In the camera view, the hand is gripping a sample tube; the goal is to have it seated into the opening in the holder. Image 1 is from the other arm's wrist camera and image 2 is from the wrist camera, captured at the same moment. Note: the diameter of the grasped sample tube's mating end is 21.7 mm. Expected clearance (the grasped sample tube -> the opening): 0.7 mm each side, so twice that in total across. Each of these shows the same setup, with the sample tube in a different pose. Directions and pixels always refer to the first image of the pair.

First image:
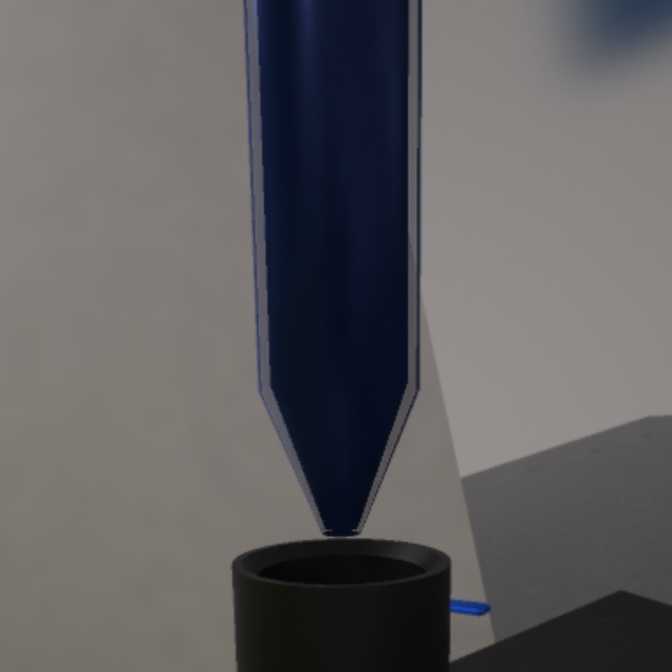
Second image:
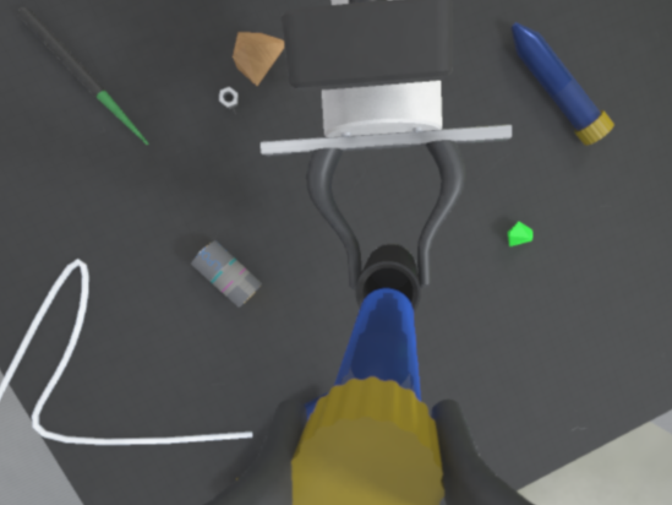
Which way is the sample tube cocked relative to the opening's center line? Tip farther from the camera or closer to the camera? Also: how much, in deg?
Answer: 0°
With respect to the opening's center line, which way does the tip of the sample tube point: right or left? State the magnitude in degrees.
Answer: 0°
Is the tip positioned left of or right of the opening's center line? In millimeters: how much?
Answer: 0.1 mm right
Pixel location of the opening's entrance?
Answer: (341, 558)

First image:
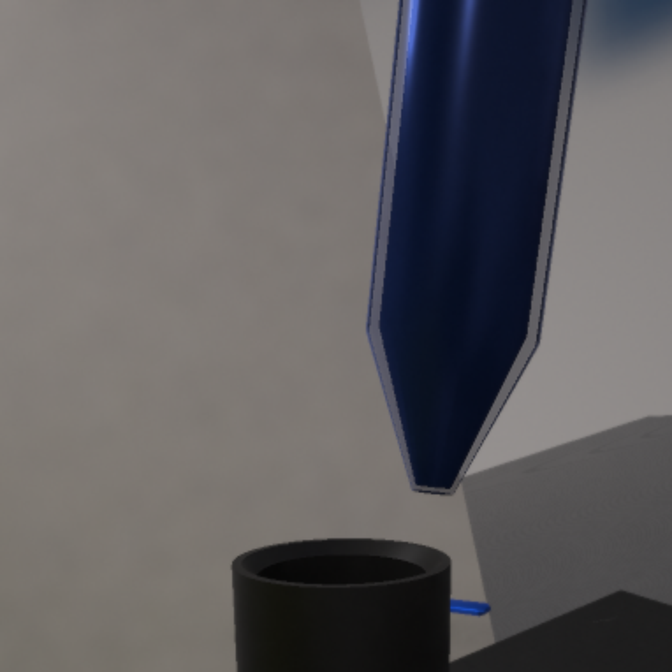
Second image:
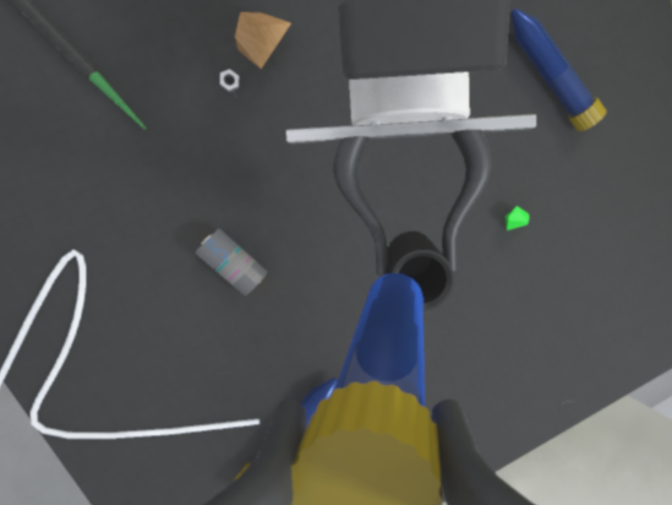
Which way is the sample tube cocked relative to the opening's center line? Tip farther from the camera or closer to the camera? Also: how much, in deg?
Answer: 2° closer
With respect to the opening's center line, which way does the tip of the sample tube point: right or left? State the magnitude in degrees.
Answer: 6° left
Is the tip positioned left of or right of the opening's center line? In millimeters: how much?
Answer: 12.1 mm right
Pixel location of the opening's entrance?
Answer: (341, 558)

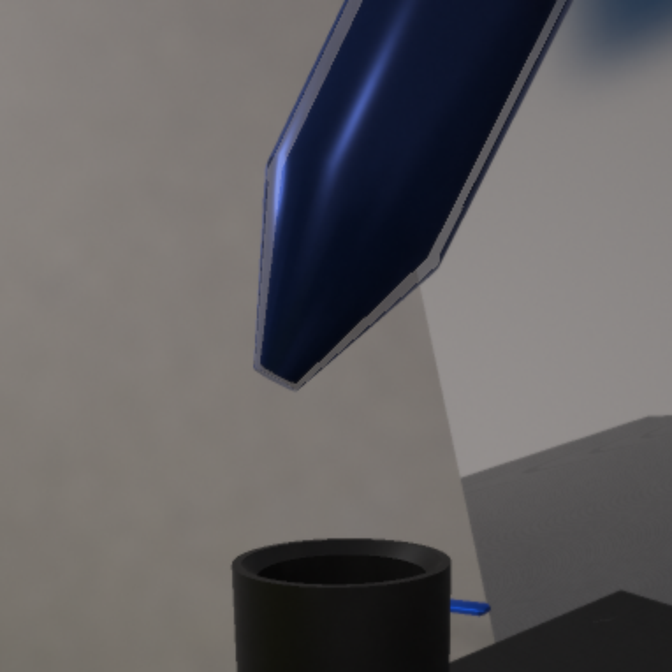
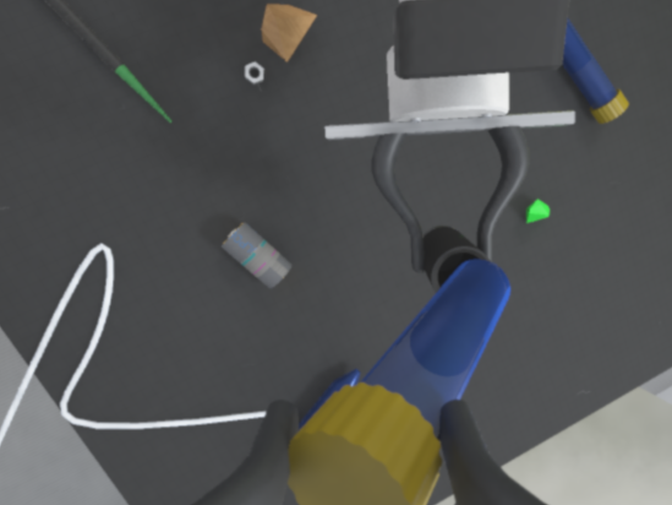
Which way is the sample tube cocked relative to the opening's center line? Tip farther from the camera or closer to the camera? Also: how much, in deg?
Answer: 4° closer
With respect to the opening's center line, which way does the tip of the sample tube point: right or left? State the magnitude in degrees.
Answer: 28° left
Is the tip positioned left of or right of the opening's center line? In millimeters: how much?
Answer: 7.7 mm left
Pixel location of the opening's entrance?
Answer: (341, 558)

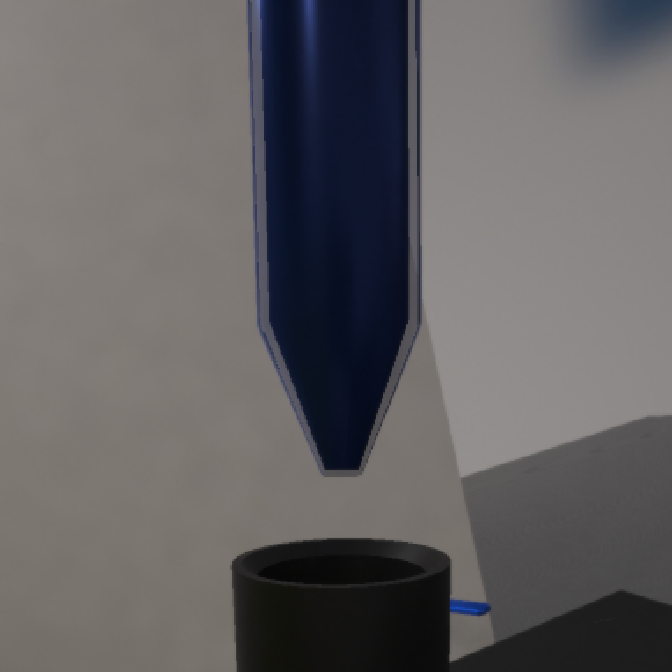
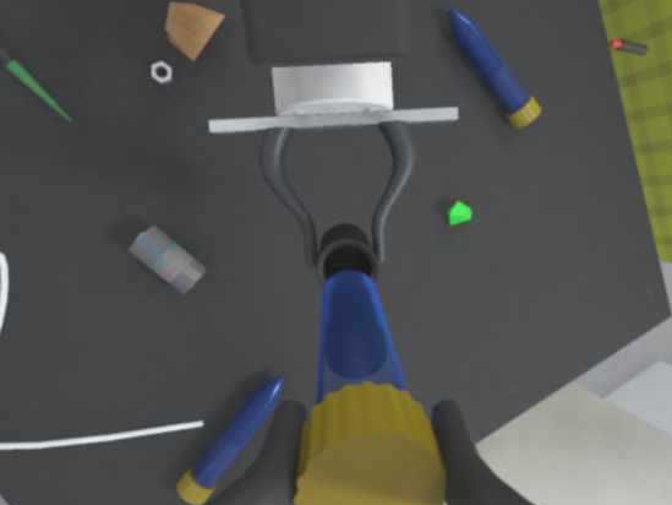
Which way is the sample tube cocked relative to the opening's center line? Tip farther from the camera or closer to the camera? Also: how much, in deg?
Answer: 3° closer
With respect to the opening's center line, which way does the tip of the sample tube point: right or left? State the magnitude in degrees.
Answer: 0°
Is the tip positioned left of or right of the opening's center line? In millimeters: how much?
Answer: 0.3 mm right
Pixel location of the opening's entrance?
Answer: (341, 558)

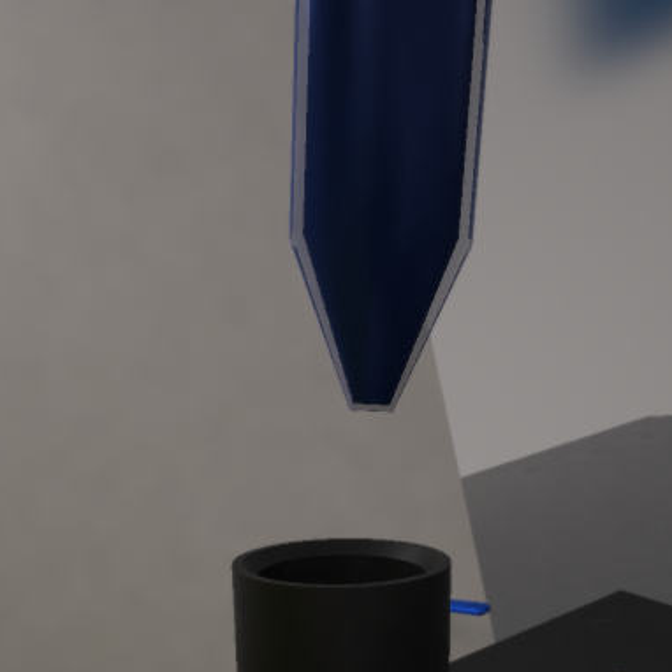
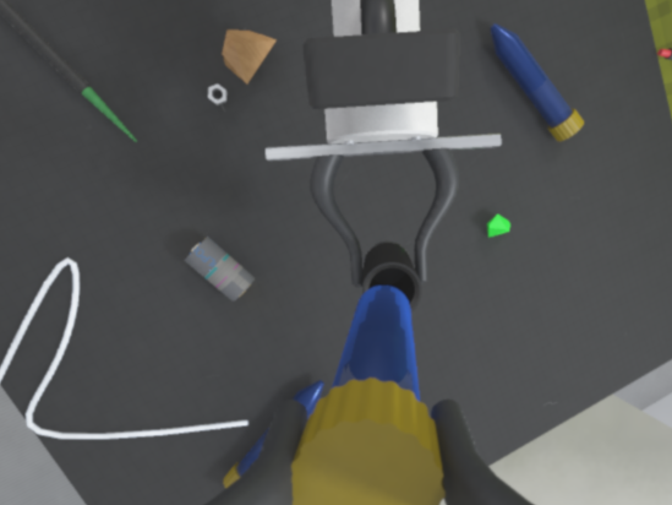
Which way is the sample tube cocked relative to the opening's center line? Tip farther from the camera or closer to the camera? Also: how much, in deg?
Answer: 2° farther
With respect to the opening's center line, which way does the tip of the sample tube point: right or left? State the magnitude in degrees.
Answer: 4° left
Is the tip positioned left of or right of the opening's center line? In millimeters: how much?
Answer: 4.1 mm right
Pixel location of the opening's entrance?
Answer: (341, 558)

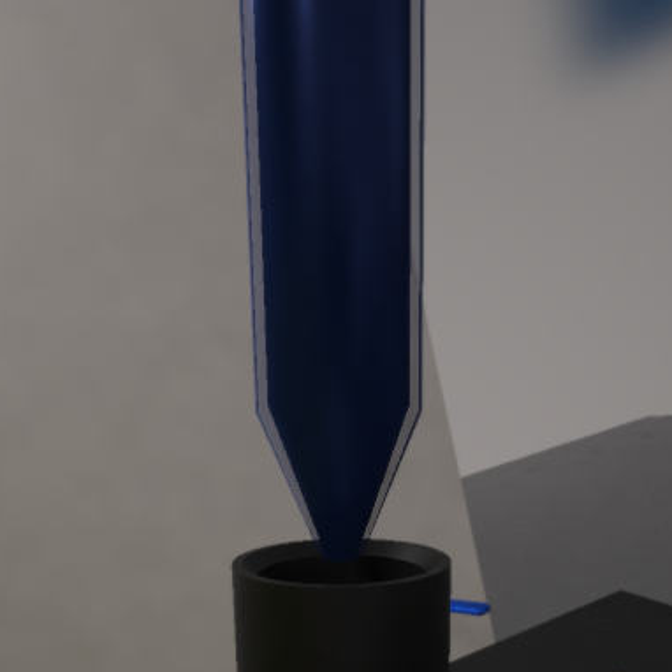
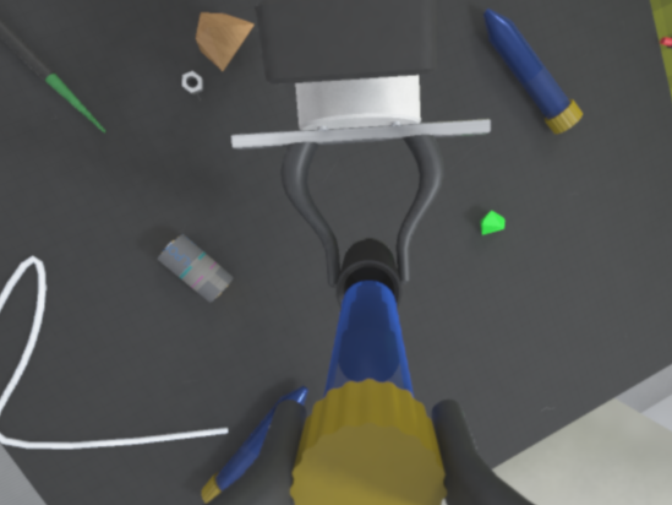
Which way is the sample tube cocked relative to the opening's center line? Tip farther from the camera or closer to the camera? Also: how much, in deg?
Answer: 0°
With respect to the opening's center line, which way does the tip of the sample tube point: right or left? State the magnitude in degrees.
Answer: 0°
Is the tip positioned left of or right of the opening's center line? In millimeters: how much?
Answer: 0.0 mm
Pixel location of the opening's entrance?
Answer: (341, 558)
